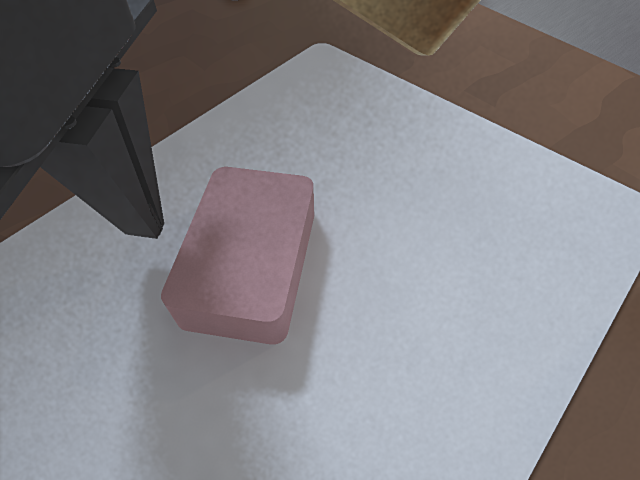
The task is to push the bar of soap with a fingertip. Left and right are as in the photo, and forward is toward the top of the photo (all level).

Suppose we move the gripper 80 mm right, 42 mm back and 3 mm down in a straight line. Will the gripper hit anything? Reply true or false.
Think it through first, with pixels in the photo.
Path of the gripper's tip: [145, 230] to [302, 308]
Height above the table: 18 mm to 15 mm
After 16 mm, a finger hits the bar of soap at [182, 244].
Answer: true
